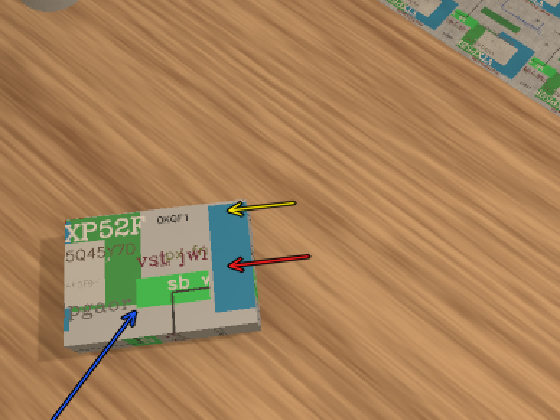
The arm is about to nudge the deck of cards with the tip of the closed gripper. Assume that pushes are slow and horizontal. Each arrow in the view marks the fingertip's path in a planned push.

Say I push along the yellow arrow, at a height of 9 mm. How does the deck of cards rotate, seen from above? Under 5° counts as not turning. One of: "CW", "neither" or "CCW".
CCW

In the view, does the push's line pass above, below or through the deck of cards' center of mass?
Above it

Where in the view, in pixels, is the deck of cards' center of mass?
(163, 275)

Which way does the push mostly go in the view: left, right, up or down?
left

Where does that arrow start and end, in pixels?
From (294, 202) to (229, 210)
